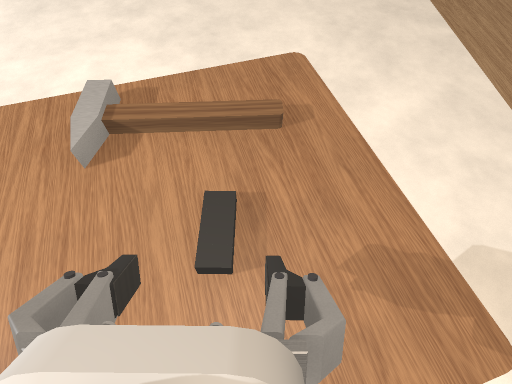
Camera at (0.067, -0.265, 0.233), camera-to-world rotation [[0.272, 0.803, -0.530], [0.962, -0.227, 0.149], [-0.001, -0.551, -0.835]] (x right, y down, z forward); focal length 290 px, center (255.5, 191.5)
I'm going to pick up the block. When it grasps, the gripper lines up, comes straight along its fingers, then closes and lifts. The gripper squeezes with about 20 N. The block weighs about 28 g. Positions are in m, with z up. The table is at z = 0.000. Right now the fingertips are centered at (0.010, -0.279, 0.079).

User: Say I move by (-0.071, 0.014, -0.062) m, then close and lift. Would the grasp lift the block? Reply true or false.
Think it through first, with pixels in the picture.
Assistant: Open fingertips: (175, 210) and (254, 211)
Their height above the table: 0.017 m
Way in: clear.
The fingers overlap it by 0.009 m from their tips.
Width at the pads: 0.028 m
Once gripped, the pads press on it head-on.
Weight: about 28 g
Center of mass: (217, 230)
The pads can hold that.
Answer: true

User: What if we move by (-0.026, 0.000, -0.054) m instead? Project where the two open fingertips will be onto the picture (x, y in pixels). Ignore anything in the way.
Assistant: (161, 260) and (253, 261)

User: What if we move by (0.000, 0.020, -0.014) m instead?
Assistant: (181, 268) and (296, 269)

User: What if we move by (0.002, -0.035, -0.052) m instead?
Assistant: (111, 311) and (212, 312)

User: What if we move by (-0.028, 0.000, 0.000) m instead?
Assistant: (136, 224) and (251, 225)

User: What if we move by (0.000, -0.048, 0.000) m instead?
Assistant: (43, 294) and (174, 295)

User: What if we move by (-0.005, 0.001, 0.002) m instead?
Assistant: (140, 258) and (264, 259)

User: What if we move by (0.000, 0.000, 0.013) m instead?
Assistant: (130, 260) and (265, 261)
